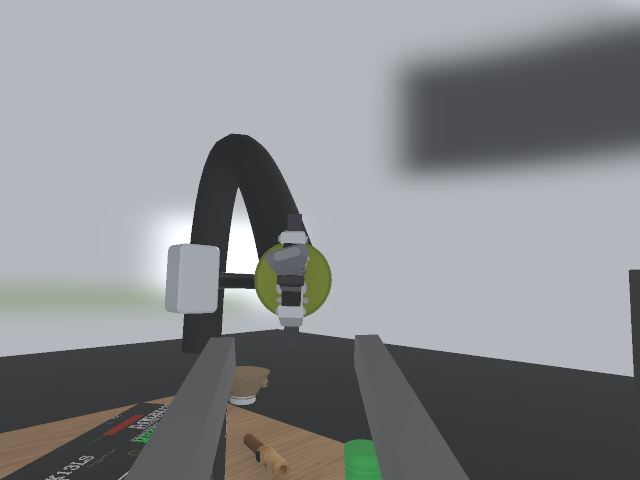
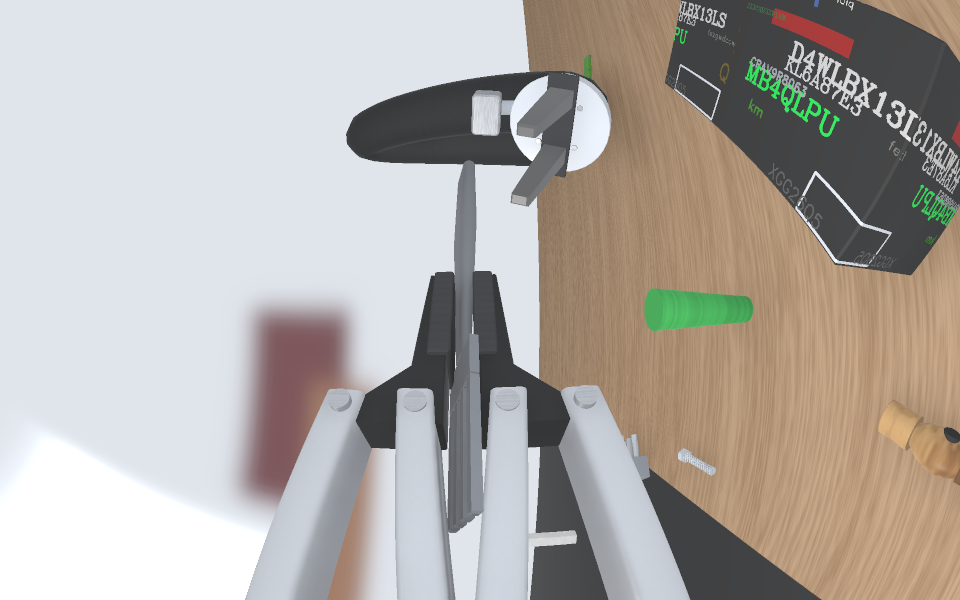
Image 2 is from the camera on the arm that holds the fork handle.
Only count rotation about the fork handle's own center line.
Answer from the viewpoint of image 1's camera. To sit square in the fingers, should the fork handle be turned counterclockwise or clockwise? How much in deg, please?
Clockwise, 16°
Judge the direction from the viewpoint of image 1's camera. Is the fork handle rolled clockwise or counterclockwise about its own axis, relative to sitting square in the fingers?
Counterclockwise
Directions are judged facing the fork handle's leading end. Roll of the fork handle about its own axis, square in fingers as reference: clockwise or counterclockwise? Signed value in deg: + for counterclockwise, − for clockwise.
+16
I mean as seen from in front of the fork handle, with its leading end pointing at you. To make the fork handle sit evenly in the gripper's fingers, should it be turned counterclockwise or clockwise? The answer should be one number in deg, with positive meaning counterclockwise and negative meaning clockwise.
-16
